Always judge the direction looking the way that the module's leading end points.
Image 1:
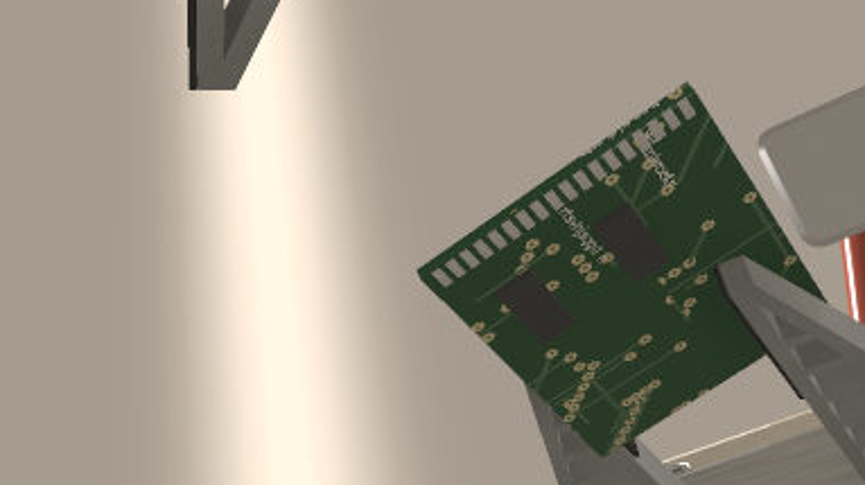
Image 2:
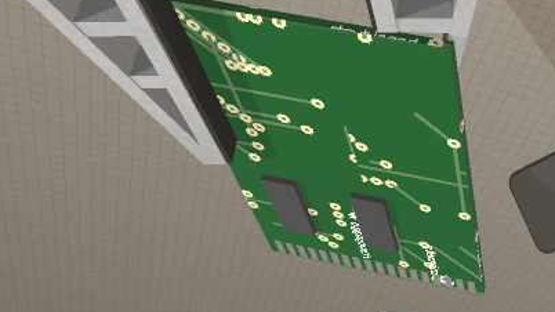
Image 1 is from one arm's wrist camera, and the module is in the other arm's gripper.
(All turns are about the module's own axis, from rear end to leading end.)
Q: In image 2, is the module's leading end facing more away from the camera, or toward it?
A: Away

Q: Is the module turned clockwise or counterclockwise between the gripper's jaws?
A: Clockwise
